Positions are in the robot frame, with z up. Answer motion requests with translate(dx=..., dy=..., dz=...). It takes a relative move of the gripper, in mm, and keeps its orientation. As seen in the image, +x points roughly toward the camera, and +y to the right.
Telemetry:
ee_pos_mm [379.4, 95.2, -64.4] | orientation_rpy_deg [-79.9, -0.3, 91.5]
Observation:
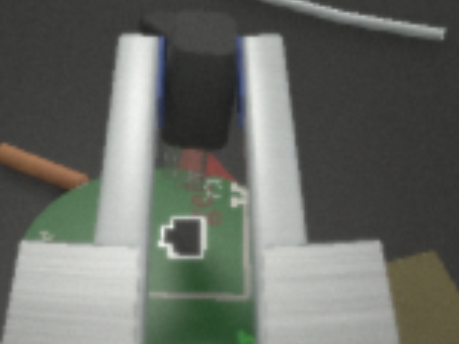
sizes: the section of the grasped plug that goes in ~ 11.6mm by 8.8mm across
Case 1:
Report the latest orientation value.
[-79.9, -0.3, 91.5]

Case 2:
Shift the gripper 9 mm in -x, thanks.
translate(dx=-9.0, dy=0.0, dz=0.0)
